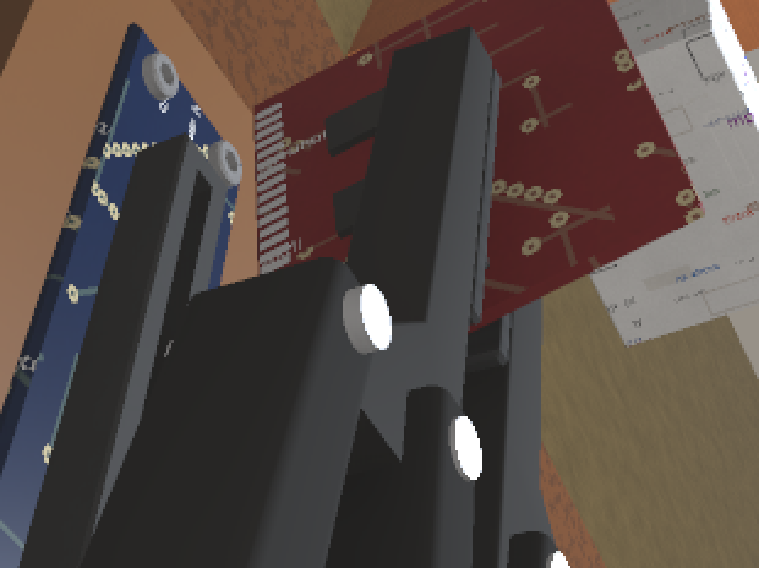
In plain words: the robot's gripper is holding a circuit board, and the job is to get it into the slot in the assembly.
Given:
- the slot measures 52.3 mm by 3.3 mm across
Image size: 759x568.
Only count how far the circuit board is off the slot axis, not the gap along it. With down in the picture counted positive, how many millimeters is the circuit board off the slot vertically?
-7.5 mm
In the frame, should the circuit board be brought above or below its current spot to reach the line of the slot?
Below
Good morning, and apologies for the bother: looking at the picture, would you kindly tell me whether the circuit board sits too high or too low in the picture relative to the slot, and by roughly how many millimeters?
Too high, by 7.5 mm
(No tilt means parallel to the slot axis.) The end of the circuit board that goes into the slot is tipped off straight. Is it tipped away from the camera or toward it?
toward
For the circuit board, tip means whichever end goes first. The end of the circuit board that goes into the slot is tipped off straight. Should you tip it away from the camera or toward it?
away
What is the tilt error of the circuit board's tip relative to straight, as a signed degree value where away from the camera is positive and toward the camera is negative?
-7°
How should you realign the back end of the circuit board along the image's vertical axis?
Tilt it down
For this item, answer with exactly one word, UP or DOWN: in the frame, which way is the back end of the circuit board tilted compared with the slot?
UP
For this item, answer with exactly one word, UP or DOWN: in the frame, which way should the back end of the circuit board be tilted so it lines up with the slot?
DOWN
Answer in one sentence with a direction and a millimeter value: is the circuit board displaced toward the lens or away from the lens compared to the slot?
It is displaced 13.2 mm away from the lens.
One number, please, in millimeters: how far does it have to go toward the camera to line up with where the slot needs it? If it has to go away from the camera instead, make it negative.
+13.2 mm
